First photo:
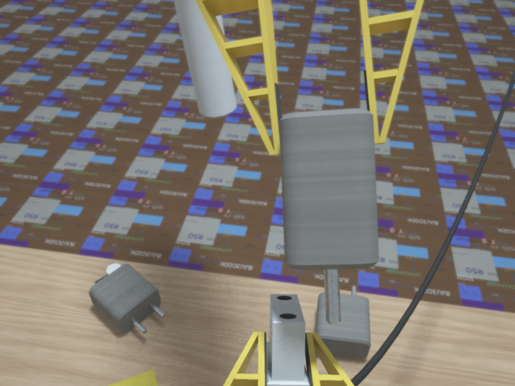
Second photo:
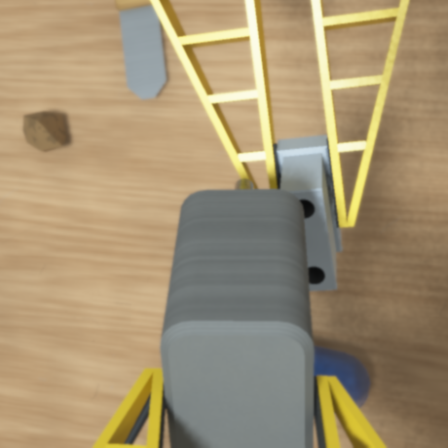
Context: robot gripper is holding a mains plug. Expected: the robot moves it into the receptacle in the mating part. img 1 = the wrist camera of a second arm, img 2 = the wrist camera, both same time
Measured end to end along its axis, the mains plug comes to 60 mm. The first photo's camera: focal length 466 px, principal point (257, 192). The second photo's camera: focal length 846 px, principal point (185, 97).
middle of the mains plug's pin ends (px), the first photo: (332, 313)
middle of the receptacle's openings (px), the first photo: (286, 306)
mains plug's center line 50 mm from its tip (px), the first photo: (326, 153)
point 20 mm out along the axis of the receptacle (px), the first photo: (287, 246)
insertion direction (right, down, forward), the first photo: [-0.01, 1.00, 0.07]
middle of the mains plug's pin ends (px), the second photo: (245, 218)
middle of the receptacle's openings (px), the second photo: (308, 242)
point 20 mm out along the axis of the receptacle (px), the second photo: (307, 293)
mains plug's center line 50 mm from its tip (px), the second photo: (240, 373)
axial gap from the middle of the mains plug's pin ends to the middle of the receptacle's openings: 1 mm
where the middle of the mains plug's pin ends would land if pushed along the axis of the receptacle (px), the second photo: (245, 216)
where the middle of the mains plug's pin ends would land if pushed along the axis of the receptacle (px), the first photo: (332, 315)
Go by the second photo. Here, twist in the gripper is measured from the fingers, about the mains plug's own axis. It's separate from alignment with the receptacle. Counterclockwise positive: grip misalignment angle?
+5.5°
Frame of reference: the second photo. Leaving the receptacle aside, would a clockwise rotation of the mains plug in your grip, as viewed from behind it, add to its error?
No
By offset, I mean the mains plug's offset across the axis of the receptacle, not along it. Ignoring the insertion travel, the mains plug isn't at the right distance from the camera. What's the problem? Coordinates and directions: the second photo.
It's too close to the camera.
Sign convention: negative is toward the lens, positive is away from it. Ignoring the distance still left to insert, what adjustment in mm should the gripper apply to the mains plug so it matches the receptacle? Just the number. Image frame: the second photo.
5
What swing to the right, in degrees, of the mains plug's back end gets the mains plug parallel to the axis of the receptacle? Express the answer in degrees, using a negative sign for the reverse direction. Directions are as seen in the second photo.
-3.9
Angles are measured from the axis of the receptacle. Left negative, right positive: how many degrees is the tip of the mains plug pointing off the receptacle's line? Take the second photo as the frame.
-3.9°
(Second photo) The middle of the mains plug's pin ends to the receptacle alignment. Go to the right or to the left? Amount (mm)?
right, 16 mm
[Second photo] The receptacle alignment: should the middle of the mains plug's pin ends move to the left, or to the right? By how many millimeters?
right, 16 mm
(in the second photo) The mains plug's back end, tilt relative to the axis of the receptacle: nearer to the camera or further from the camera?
further
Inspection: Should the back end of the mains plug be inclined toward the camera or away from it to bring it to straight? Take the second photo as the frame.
The back end should be inclined 2.8° toward the camera.
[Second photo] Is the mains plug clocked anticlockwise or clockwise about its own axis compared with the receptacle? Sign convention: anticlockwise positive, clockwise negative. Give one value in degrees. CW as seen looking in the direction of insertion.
-7.6
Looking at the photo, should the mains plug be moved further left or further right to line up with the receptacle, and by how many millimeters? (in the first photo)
Further left, 15 mm
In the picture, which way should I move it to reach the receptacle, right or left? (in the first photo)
left
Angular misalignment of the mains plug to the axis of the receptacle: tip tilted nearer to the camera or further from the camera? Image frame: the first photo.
nearer
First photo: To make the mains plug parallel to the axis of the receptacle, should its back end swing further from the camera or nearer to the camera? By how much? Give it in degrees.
nearer, 3.2°
